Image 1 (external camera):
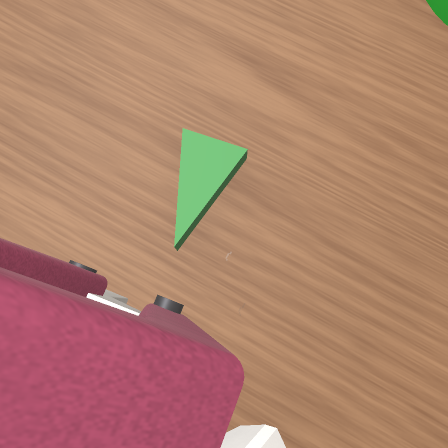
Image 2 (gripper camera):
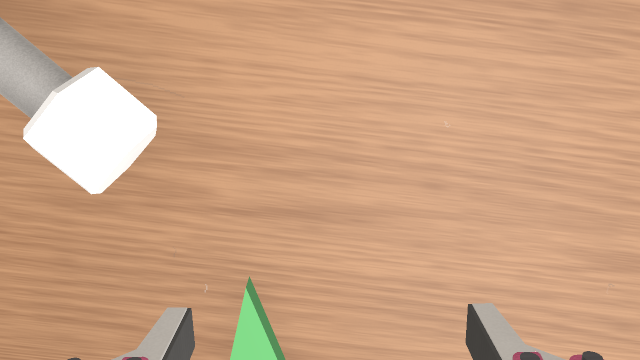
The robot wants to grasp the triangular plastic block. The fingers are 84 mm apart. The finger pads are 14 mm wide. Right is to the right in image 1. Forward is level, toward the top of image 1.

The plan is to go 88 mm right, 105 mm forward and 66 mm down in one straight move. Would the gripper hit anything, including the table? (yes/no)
no
